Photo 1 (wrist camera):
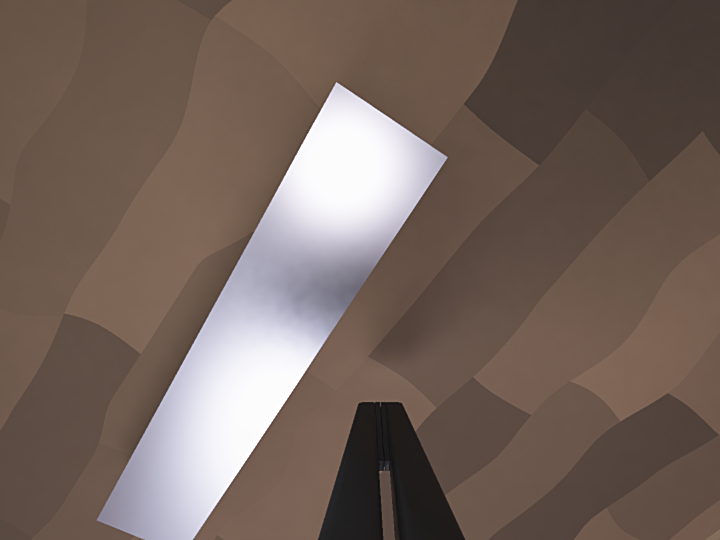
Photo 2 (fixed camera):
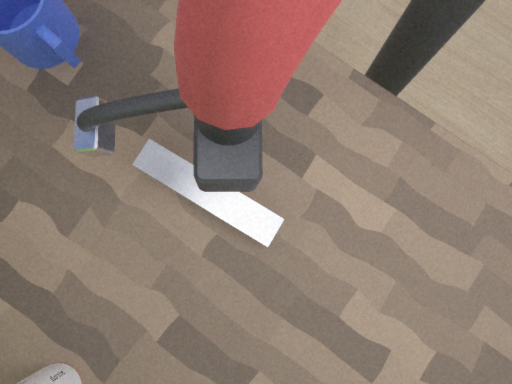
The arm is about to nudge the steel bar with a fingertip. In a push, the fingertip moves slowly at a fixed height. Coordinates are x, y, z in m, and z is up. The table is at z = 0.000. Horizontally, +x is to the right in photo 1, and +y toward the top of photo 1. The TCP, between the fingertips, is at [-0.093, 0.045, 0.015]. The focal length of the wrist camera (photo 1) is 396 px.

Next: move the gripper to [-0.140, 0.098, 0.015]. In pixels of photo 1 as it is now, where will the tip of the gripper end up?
[230, 262]

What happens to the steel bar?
It slides, and turns counterclockwise by about 25° (seen from above).
